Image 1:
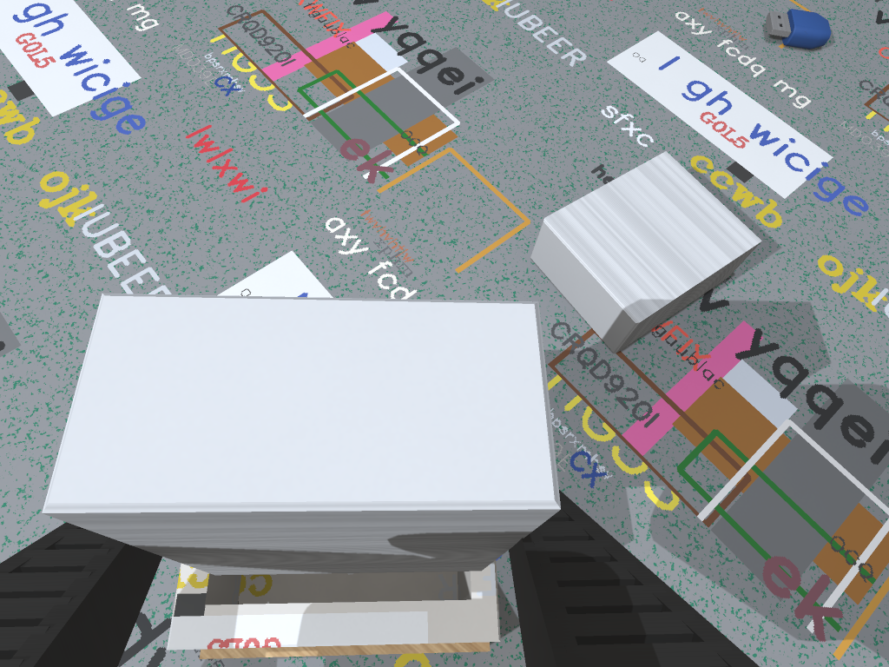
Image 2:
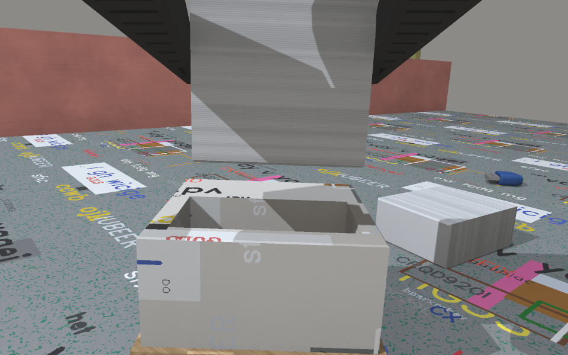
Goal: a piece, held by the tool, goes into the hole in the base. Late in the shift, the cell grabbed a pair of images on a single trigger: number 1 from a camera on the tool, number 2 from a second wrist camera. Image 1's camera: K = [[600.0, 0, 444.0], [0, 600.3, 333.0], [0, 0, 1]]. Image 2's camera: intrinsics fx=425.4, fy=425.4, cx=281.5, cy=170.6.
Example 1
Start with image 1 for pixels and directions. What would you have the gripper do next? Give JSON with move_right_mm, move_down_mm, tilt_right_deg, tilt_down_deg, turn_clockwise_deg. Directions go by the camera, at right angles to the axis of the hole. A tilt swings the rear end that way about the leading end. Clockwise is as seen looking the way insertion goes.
{"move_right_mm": -3.0, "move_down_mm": 0.8, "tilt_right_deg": 0, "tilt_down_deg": 0, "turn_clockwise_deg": 0}
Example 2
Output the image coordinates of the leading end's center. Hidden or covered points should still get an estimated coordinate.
[353, 508]
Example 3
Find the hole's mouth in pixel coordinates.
[344, 527]
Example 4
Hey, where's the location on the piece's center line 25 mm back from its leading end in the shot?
[344, 477]
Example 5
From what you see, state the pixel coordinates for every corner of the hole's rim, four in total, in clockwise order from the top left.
[225, 460], [466, 460], [471, 599], [204, 604]
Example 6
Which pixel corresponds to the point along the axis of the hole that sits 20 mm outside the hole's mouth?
[336, 510]
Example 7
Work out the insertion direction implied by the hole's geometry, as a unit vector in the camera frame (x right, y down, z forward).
[-0.08, 0.45, 0.89]
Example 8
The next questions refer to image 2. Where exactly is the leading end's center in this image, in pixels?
[278, 157]
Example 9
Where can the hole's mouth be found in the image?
[267, 213]
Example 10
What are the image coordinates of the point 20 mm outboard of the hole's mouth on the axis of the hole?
[268, 149]
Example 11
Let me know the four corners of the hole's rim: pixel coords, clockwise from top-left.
[190, 196], [346, 201], [362, 233], [167, 227]
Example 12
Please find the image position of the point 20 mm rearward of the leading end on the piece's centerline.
[280, 90]
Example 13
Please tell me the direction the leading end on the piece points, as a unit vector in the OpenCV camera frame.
[-0.04, 0.97, 0.23]
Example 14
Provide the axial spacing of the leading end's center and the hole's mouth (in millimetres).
17.8 mm
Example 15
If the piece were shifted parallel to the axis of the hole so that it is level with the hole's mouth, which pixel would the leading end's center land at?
[276, 212]
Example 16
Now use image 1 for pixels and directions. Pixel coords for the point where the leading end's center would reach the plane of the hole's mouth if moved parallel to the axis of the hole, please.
[358, 524]
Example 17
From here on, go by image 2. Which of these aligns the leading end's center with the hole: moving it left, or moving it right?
Left
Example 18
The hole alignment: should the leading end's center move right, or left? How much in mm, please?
Left, 3.0 mm
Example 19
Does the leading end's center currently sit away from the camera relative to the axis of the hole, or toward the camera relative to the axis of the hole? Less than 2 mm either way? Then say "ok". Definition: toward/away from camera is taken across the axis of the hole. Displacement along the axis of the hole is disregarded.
ok
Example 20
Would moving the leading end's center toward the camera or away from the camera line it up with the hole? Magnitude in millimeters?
Toward, 0.7 mm
